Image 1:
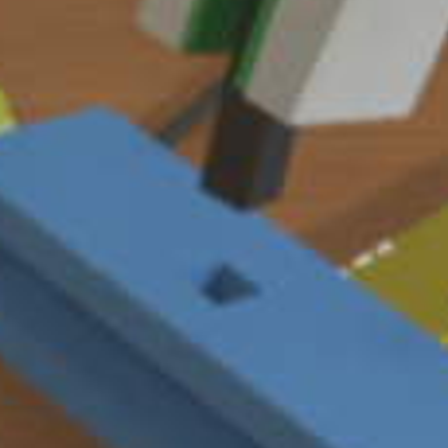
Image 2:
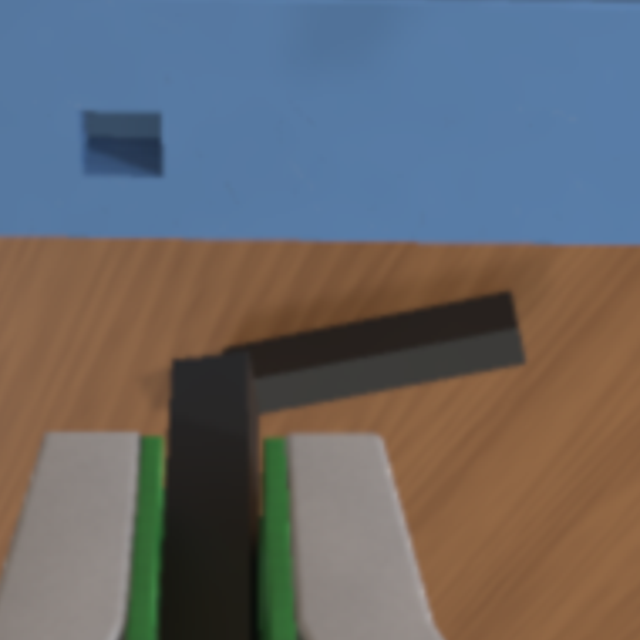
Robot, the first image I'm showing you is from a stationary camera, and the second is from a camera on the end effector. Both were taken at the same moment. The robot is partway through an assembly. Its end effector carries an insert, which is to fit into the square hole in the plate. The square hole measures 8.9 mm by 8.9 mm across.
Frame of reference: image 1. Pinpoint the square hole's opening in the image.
(220, 283)
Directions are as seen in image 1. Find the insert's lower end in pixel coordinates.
(238, 195)
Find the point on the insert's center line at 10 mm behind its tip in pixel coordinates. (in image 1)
(254, 131)
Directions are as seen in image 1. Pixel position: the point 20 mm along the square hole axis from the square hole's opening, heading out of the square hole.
(247, 162)
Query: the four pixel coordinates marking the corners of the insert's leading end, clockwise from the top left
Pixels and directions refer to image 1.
(197, 190), (233, 176), (279, 201), (243, 215)
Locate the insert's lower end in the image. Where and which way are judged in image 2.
(215, 380)
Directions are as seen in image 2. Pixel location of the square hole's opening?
(121, 144)
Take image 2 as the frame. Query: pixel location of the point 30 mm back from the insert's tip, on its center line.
(210, 622)
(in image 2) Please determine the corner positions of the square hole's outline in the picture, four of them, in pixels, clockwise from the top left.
(77, 111), (161, 112), (163, 177), (82, 175)
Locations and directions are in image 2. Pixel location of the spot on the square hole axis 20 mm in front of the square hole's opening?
(109, 269)
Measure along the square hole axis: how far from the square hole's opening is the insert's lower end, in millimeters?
24 mm
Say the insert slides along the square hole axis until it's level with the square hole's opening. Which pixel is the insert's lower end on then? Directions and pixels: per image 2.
(217, 229)
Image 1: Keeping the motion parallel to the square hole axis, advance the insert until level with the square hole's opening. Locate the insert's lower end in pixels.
(205, 340)
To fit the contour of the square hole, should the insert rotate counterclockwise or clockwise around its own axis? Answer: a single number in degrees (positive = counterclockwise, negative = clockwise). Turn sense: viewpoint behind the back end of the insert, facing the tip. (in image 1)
-10
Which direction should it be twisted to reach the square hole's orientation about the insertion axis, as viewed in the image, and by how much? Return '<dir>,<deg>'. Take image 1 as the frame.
clockwise,10
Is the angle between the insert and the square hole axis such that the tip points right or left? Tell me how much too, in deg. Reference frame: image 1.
left, 2°
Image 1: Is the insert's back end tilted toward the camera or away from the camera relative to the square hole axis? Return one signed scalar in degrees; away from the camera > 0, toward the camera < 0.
2
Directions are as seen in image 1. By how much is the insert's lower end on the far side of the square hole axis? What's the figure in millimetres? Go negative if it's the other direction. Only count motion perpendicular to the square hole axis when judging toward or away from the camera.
-16
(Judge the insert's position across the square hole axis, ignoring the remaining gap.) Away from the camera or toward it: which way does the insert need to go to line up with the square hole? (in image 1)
away
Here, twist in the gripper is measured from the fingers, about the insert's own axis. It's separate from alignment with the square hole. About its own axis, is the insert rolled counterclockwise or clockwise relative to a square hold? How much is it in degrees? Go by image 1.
counterclockwise, 10°
